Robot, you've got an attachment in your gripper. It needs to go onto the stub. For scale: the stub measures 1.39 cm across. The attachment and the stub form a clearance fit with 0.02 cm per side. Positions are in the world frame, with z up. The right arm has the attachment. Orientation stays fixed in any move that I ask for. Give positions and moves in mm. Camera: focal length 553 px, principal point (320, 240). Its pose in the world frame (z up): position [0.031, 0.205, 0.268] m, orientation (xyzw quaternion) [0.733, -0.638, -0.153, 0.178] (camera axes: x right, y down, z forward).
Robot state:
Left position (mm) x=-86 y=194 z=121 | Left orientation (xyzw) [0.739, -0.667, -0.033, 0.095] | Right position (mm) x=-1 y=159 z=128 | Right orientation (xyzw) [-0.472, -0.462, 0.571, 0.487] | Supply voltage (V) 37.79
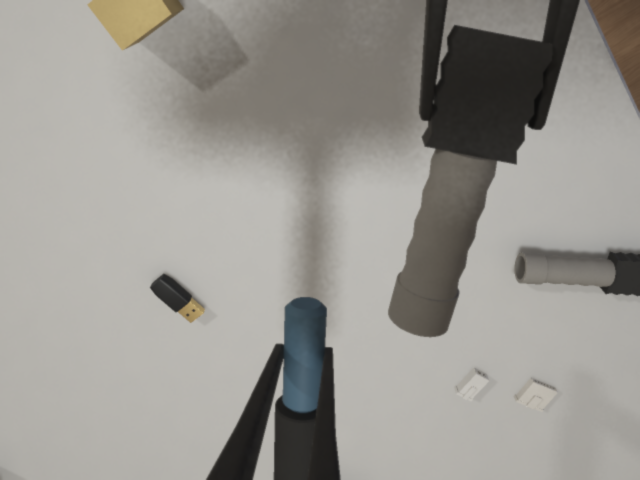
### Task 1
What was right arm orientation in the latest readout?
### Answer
[-0.472, -0.462, 0.571, 0.487]

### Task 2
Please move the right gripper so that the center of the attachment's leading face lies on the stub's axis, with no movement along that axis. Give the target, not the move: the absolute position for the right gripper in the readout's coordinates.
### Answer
x=-6 y=193 z=115
